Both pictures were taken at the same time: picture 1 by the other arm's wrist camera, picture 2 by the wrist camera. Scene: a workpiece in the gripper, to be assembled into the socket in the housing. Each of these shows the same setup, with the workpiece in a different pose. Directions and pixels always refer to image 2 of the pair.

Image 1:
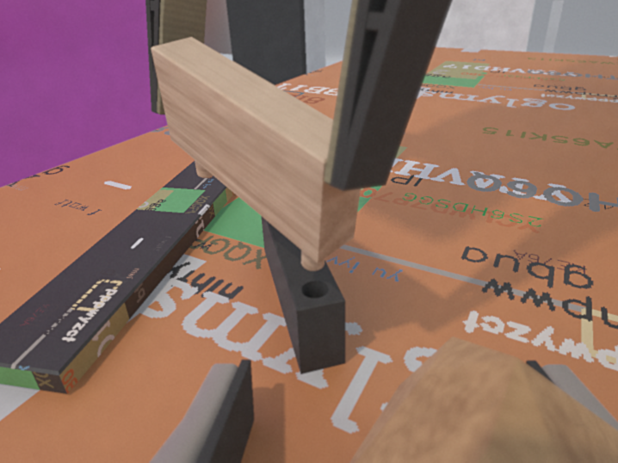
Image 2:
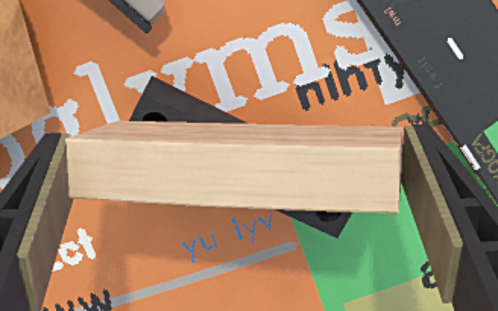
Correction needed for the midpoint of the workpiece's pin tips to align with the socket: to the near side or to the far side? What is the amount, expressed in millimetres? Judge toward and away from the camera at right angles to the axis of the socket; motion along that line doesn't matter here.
Far side, 8.4 mm
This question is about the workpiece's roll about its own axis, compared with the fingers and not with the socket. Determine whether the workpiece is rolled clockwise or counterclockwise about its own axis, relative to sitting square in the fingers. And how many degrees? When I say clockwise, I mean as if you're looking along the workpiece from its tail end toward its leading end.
Clockwise, 1 deg

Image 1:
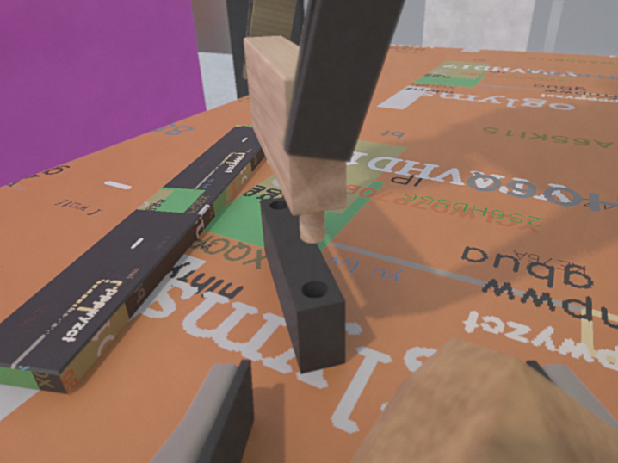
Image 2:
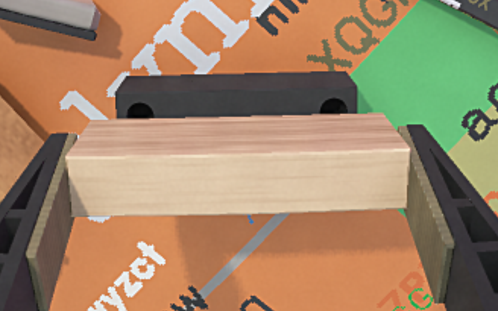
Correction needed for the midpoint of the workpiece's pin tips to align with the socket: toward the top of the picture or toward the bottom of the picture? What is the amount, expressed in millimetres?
0.0 mm
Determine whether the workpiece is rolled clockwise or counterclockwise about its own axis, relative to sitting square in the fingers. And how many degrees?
0 deg

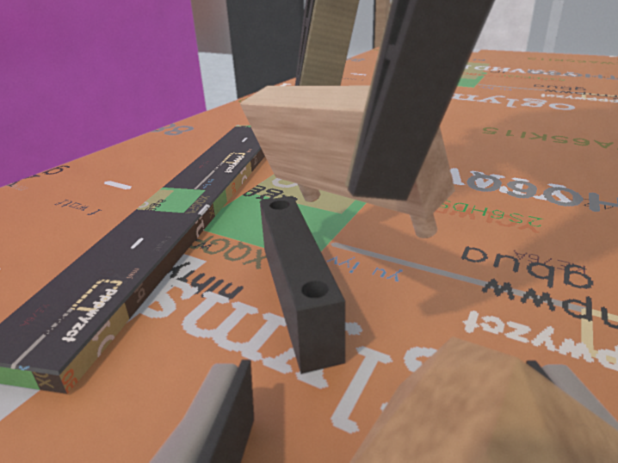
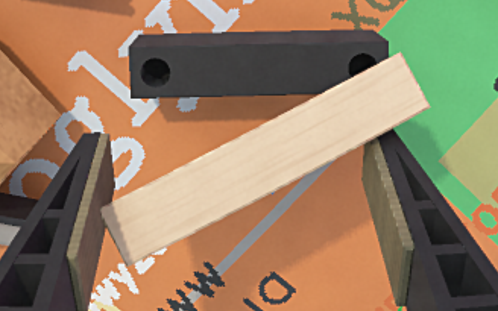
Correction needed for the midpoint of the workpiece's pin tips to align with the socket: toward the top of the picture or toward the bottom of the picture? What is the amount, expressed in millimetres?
Up, 19.4 mm
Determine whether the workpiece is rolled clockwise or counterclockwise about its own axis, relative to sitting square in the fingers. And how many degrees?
Counterclockwise, 26 deg

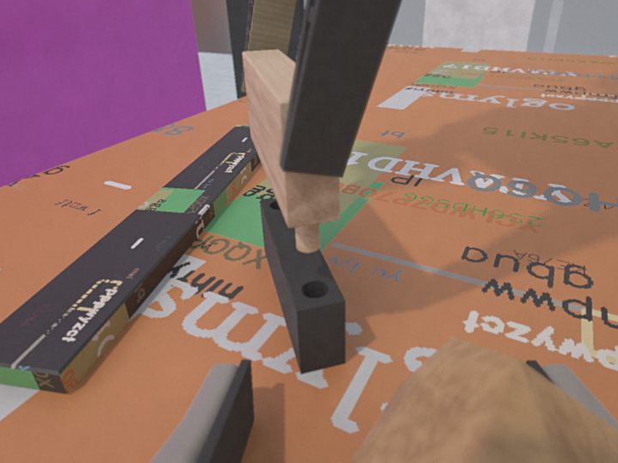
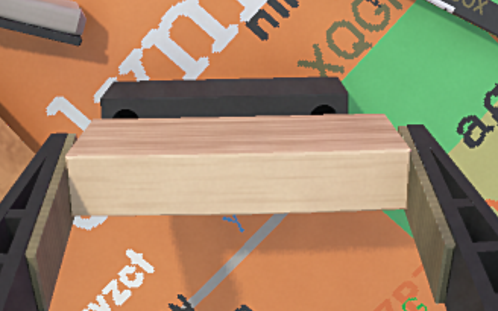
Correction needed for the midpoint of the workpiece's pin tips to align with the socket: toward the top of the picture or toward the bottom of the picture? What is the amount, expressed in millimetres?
Down, 0.5 mm
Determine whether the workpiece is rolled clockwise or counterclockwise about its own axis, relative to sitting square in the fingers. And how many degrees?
0 deg
